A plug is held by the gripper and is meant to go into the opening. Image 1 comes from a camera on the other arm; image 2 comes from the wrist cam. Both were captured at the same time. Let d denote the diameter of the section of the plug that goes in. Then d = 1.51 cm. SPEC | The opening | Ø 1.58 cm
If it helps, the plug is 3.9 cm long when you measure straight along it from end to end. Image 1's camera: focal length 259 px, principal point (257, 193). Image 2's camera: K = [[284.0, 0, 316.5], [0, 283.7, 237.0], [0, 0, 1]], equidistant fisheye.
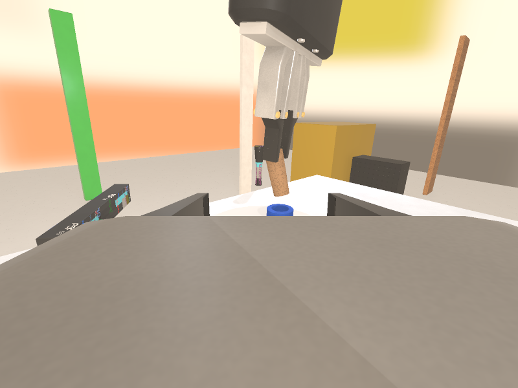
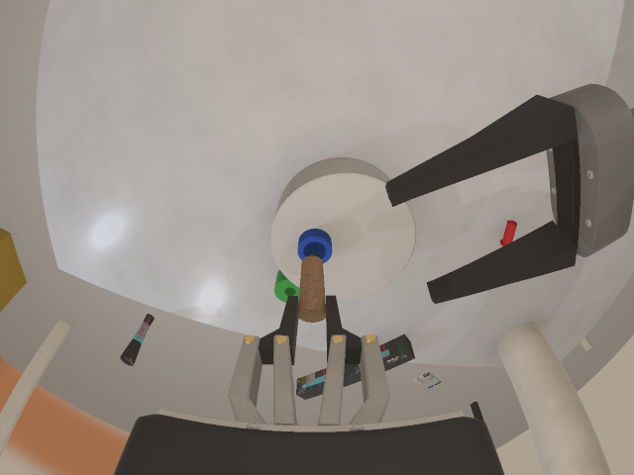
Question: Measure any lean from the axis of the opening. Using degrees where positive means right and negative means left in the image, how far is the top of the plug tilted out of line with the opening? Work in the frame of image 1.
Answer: -14°

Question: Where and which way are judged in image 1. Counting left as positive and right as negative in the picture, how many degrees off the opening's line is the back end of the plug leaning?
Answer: 14°

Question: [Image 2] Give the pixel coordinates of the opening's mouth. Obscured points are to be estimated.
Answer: (314, 251)

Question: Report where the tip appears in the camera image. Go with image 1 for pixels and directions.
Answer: (281, 194)

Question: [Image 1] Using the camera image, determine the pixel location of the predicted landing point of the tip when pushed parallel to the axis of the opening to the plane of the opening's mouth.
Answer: (280, 207)

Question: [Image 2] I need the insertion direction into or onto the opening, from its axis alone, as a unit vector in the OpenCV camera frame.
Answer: [0.00, -0.51, 0.86]

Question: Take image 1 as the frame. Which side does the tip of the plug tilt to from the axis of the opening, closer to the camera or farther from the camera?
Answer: Closer

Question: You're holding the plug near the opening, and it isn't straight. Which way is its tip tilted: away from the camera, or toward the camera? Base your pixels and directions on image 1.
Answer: toward

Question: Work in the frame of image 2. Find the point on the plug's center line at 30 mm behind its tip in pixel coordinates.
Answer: (312, 302)

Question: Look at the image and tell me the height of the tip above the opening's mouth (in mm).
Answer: 12.8 mm

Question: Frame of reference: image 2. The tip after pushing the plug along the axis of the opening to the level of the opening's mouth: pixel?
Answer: (312, 251)

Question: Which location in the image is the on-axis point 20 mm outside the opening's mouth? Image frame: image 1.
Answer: (281, 186)

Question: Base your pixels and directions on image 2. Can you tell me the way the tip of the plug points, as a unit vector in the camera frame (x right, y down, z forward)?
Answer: [-0.01, -0.71, 0.70]

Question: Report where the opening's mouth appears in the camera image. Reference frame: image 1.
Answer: (280, 208)

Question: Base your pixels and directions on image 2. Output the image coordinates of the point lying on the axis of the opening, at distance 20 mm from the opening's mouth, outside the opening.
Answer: (314, 269)

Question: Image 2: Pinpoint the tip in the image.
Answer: (312, 262)
